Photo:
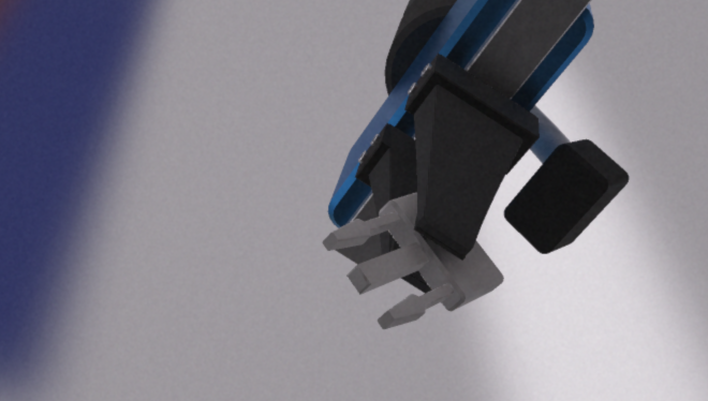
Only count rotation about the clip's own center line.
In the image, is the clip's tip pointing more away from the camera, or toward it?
Toward

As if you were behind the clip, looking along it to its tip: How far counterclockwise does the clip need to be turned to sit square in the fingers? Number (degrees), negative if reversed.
-7
